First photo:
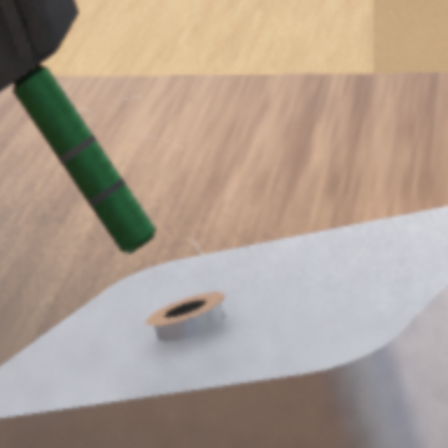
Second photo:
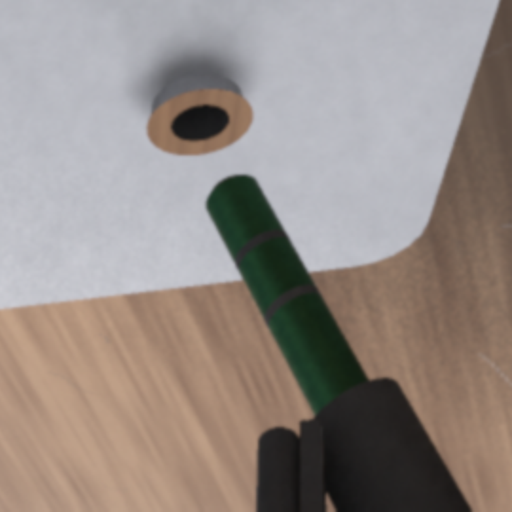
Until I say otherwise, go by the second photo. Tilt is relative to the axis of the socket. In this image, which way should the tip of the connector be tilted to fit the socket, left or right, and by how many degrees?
Right, 16 degrees

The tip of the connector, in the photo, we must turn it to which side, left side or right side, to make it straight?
right

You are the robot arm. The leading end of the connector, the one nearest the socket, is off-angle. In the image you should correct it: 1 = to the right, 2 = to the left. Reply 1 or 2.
1

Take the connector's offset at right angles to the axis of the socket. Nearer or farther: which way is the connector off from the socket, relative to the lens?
Nearer

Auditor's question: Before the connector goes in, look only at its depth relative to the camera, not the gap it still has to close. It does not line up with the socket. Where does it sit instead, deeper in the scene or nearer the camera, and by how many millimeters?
Nearer the camera, 2.8 mm

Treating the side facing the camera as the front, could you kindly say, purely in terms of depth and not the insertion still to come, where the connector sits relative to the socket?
In front of it

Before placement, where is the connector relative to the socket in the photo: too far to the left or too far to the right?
It's too far to the right.

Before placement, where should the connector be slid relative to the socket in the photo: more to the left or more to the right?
It should be slid more to the left.
